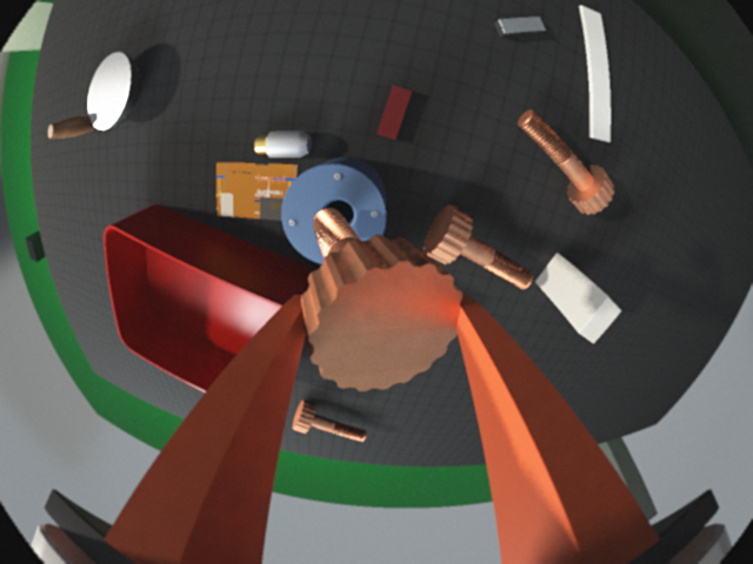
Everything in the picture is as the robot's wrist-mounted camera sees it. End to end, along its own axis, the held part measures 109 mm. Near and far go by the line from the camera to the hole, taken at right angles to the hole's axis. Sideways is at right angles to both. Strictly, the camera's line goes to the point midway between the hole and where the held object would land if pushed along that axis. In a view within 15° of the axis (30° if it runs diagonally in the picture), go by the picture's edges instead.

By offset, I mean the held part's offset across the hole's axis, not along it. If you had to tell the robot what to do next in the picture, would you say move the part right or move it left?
I'd say move it right.
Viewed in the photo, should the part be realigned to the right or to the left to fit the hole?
Right
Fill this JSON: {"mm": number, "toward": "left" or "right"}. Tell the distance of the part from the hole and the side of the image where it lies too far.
{"mm": 3.4, "toward": "left"}
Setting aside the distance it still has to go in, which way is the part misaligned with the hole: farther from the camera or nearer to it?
Farther
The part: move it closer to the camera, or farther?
Closer
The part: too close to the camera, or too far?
Too far
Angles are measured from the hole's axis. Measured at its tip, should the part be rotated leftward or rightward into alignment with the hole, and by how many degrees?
Rightward, 17°
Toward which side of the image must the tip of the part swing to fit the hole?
Right
